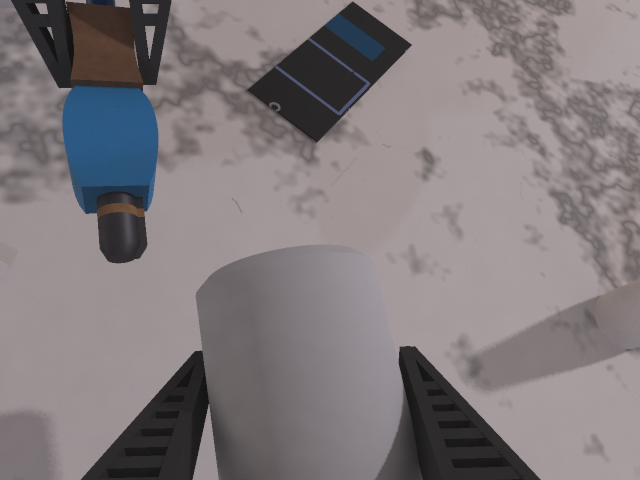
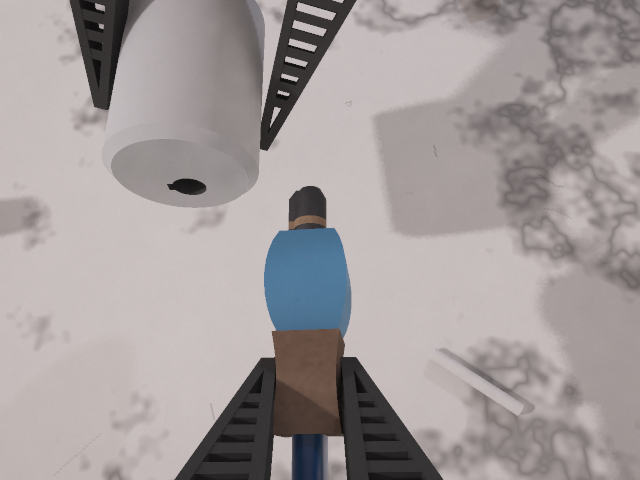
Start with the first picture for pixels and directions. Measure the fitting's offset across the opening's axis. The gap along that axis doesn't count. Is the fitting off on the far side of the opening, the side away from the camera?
No
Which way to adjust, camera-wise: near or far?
Far.
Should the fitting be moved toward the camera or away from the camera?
away from the camera
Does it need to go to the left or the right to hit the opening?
right
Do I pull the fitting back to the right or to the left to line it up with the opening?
right
